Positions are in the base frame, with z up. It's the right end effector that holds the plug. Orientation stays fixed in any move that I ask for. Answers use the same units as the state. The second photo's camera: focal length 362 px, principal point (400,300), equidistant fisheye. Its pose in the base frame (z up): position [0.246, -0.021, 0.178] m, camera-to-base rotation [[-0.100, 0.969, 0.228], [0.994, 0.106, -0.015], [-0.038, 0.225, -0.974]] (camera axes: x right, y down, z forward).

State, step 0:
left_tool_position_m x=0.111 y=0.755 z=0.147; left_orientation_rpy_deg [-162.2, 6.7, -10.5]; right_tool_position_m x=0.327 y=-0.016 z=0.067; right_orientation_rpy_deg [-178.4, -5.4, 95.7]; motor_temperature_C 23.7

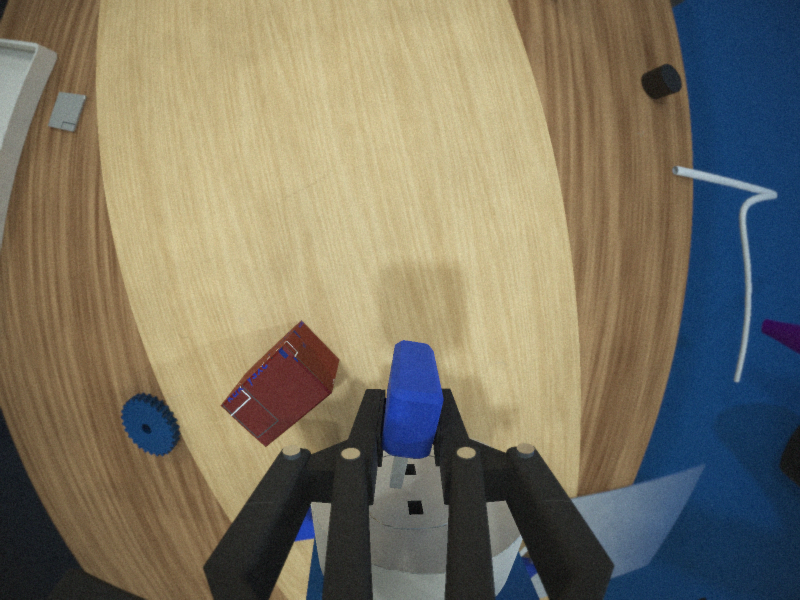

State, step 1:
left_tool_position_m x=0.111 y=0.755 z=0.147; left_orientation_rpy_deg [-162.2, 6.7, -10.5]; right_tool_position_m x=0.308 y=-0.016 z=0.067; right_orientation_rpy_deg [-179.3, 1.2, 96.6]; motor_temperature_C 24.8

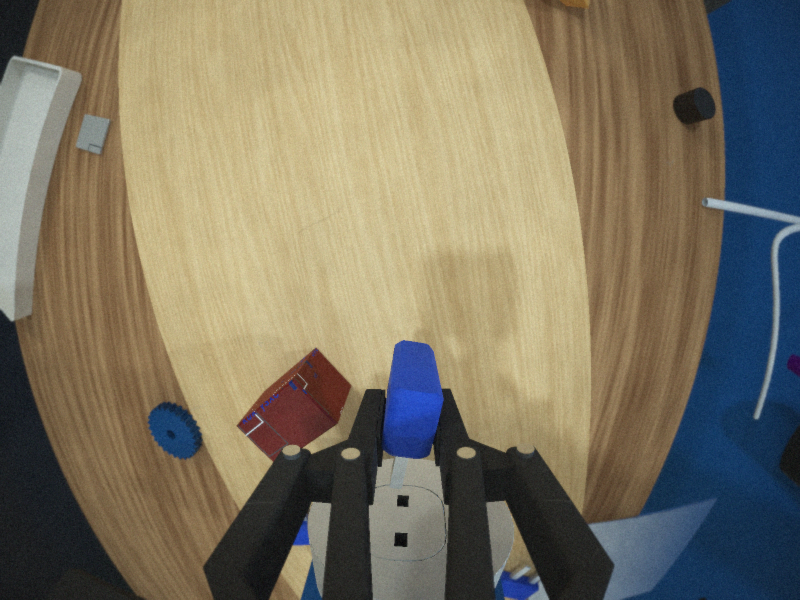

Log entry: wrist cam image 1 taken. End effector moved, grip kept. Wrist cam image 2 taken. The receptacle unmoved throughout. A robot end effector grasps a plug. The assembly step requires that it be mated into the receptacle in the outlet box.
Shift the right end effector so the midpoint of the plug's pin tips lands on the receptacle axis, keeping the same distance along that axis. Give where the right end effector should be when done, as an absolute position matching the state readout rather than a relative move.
x=0.308 y=-0.012 z=0.070
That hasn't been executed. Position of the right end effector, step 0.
x=0.327 y=-0.016 z=0.067
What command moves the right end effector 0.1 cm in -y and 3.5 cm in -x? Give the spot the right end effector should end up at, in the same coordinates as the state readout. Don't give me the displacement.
x=0.273 y=-0.017 z=0.067
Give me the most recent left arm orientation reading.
[-162.2, 6.7, -10.5]
